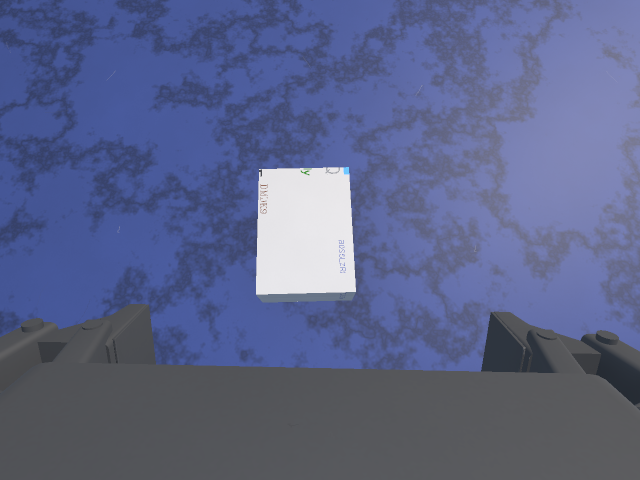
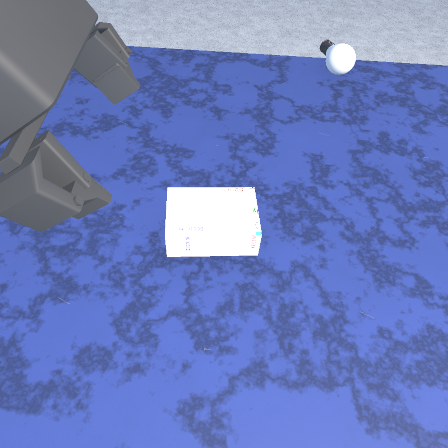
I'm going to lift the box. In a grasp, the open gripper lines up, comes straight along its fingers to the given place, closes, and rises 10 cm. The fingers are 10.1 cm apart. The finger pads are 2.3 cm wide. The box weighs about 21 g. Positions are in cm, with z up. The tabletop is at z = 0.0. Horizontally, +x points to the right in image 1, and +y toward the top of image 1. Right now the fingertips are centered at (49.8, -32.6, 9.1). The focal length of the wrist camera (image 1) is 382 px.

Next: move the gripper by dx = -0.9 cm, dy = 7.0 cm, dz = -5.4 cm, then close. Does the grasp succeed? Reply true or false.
false

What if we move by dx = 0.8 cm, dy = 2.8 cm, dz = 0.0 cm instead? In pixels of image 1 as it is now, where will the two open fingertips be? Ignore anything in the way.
(189, 250) and (498, 257)

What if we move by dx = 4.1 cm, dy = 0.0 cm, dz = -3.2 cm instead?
(295, 344) and (557, 349)

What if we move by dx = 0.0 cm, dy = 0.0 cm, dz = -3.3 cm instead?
(188, 344) and (449, 349)

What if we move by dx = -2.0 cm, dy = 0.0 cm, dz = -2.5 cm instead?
(127, 342) and (403, 348)

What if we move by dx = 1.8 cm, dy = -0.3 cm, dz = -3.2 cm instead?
(233, 351) and (497, 357)

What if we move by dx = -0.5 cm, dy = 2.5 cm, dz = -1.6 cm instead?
(166, 270) and (443, 276)

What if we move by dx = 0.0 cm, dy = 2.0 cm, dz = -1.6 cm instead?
(179, 285) and (458, 290)
